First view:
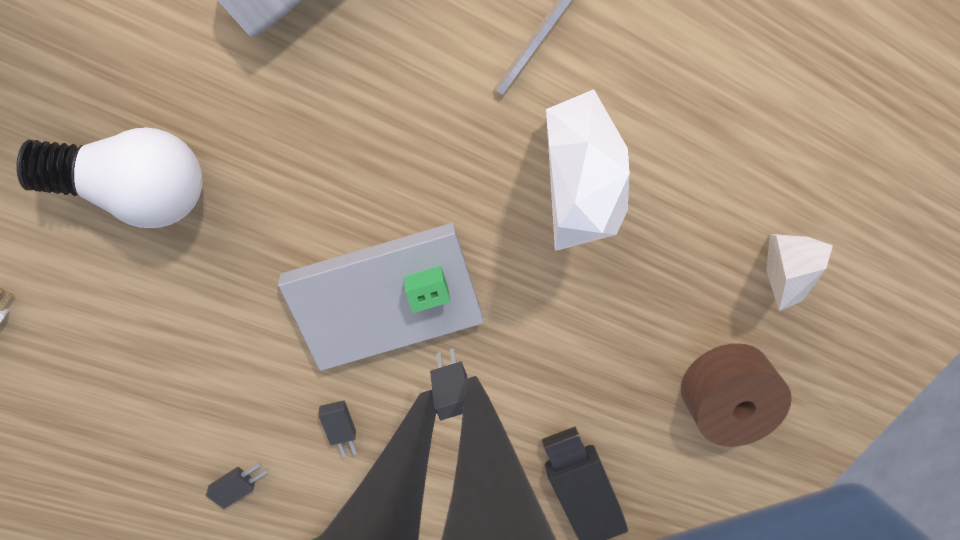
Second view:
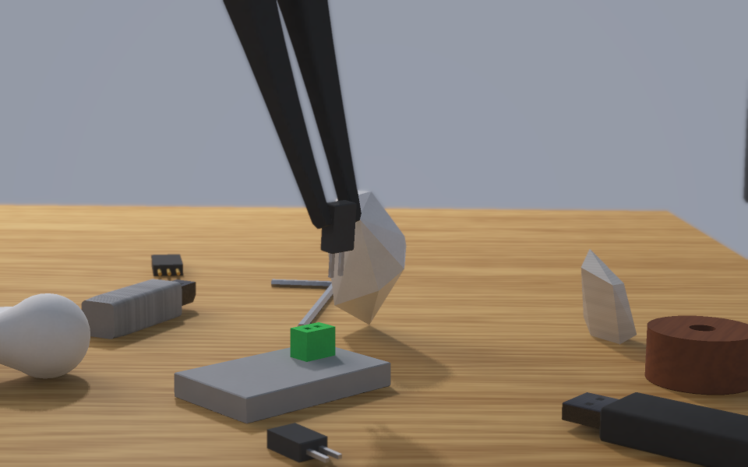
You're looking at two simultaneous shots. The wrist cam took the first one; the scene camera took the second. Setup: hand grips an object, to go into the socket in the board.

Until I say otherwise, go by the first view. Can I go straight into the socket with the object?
No. Tilt the object's tail end 5° towards the camera, pivoting on its tip. Move the object 2.7 mm left and 7.3 mm towards the camera. Then push it straight in.
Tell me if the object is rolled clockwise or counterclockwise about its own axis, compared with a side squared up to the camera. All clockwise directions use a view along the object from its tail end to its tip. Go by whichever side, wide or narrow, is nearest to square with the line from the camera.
counterclockwise
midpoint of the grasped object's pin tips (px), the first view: [445, 352]
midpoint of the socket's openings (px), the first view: [428, 297]
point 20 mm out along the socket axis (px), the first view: [432, 340]
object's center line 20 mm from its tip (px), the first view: [453, 409]
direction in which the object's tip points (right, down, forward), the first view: [-0.13, -0.56, 0.82]
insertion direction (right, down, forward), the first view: [-0.12, -0.49, 0.86]
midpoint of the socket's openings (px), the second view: [312, 327]
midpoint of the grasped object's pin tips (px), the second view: [335, 276]
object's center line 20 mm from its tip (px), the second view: [339, 203]
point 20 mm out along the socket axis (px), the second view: [313, 255]
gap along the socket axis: 15.2 mm
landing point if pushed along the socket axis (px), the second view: [335, 331]
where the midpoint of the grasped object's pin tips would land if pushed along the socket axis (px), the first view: [441, 318]
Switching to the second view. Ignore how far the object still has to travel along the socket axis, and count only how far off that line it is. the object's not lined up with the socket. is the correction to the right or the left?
to the left
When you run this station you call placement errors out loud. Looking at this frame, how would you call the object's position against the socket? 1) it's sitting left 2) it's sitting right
2
